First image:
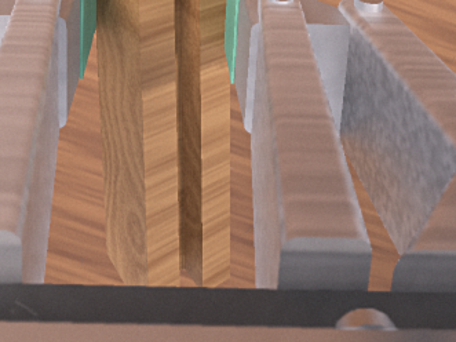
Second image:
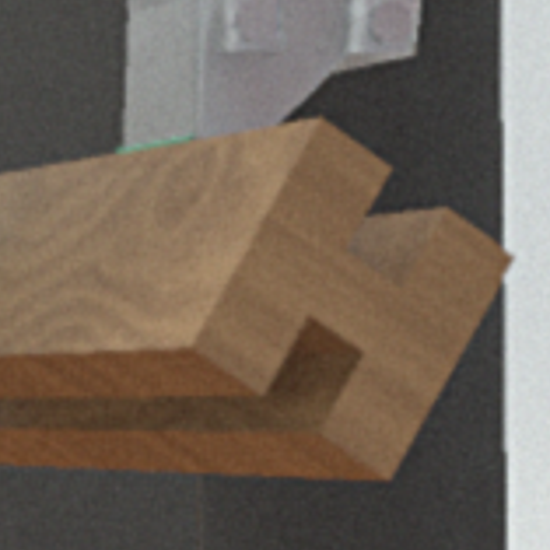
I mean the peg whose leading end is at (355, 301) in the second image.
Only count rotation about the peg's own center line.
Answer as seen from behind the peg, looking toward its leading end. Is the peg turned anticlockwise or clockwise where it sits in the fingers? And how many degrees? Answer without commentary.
Anticlockwise, 31°
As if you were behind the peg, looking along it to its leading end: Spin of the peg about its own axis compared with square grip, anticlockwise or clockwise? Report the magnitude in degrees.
Anticlockwise, 31°
